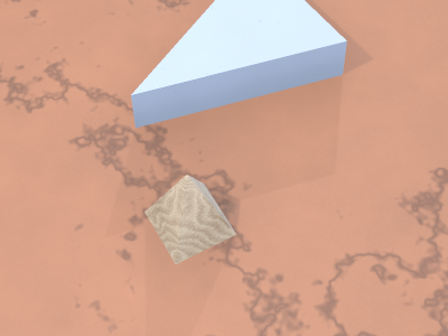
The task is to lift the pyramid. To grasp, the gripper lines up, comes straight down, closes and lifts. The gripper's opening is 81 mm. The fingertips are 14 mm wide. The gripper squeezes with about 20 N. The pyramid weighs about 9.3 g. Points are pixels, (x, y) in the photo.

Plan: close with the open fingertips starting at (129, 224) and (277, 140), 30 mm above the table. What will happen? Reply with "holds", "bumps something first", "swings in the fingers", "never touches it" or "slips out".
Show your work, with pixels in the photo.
Way in: clear.
The fingers overlap it by 12 mm from their tips.
Width at the pads: 9 mm
Once gripped, the pads press on it about 20° from head-on.
Weight: about 9.3 g
Center of mass: (189, 211), 0 mm horizontally from the middle of where it's gripped
The pads can hold that.
Answer: holds
